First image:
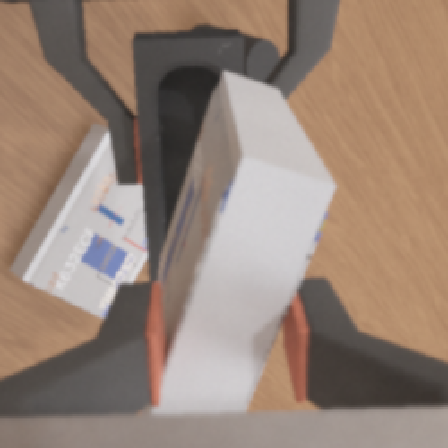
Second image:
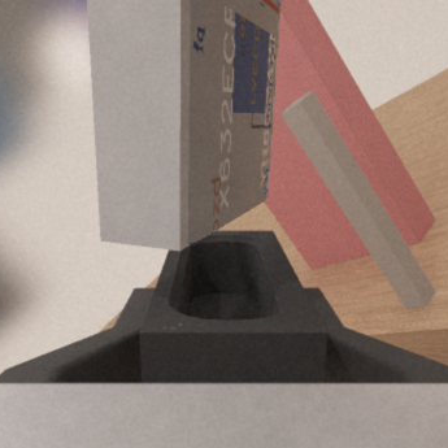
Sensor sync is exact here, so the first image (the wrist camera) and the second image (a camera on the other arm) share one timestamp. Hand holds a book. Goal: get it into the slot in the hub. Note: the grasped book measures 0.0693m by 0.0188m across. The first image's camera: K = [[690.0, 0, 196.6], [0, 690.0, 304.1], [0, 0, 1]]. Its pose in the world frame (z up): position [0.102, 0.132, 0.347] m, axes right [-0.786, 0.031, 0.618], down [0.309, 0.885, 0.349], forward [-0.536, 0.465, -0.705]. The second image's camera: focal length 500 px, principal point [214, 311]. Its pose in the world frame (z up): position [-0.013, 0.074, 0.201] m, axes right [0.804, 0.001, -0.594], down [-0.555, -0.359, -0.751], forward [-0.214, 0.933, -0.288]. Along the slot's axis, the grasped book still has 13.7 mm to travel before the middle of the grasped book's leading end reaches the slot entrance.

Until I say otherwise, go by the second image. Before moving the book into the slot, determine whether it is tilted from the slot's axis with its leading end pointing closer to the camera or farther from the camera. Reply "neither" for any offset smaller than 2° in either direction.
neither
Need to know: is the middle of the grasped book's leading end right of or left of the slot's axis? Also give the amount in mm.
6 mm left
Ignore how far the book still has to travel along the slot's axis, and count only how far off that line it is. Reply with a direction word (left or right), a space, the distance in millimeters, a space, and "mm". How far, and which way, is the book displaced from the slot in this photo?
left 6 mm
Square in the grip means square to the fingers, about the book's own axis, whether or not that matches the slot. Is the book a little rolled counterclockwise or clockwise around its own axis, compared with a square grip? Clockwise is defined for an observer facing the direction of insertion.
clockwise
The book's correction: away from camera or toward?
Away from the camera.
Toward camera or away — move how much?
1 mm away from the camera.
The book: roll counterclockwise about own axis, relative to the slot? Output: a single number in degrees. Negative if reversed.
-20
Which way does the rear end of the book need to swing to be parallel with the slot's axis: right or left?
left
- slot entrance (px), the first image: [194, 180]
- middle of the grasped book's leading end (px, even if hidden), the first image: [213, 189]
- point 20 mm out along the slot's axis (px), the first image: [195, 200]
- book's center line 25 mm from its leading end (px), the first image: [215, 216]
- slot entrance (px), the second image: [225, 265]
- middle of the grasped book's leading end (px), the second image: [203, 214]
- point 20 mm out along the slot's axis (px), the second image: [226, 188]
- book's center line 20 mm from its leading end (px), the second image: [205, 130]
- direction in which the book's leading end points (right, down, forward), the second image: [-0.03, 0.93, 0.37]
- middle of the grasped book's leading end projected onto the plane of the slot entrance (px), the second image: [203, 267]
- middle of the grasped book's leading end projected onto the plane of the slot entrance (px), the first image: [211, 176]
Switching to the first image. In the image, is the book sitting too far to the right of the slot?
Yes
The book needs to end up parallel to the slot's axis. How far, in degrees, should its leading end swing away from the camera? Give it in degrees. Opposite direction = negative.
-1
